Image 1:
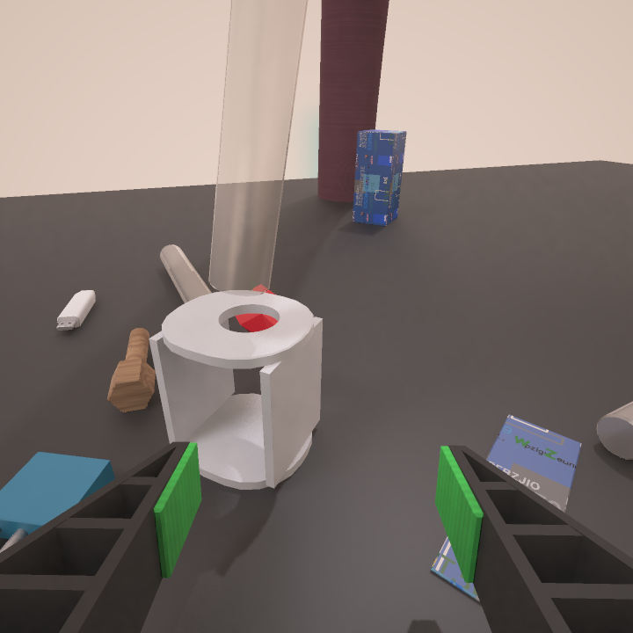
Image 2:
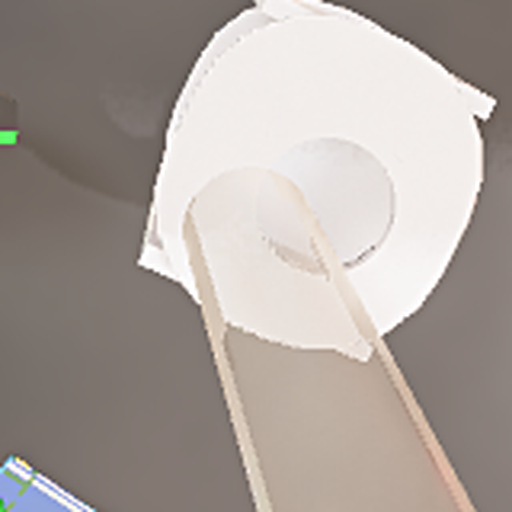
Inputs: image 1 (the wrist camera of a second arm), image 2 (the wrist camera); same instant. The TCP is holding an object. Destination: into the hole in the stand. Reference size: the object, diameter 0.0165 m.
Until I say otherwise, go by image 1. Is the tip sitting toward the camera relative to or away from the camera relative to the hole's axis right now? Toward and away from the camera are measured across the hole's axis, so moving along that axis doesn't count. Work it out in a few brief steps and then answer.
Tip at (239, 286), hole at (249, 317)
Gap along the axis ≈ 15.5 mm
Pushed straight in, it lands at (242, 335)
Its miss has a component of 17.4 px toward the camera
Scale that way ≈ 1.57 px/mm
Offset = 17.4 / 1.57 = 11.1 mm
So: toward

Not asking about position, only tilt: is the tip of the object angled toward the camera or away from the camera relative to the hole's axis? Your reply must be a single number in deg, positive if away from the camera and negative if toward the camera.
-5

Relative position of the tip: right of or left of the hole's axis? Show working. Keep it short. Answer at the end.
Tip at (239, 286), hole at (249, 317)
Gap along the axis ≈ 15.5 mm
Pushed straight in, it lands at (242, 335)
Its miss has a component of 7.6 px left
Scale that way ≈ 3.32 px/mm
Offset = 7.6 / 3.32 = 2.3 mm
So: left

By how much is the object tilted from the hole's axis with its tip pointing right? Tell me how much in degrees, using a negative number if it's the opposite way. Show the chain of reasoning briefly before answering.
Tip at (239, 286)
50 mm back along its center line: (260, 83)
If it were straight, that would be at (223, 77)
The difference has a component of 37.6 px right
At about 4.48 px/mm, that's 37.6 / 4.48 = 8.4 mm
Its tail end leans asin(8.4 / 50) = 10° that way, so its tip points left
So: -10

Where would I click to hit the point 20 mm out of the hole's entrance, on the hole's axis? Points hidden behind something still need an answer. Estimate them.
(245, 257)

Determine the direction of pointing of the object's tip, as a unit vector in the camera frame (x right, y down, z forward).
[-0.17, 0.92, 0.35]

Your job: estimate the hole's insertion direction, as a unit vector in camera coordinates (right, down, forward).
[-0.02, 0.89, 0.46]

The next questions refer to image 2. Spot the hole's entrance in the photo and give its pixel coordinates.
(326, 206)

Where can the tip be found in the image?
(247, 226)

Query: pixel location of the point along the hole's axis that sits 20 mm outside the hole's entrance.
(338, 235)

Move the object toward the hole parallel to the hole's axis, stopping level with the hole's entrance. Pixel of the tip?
(244, 204)
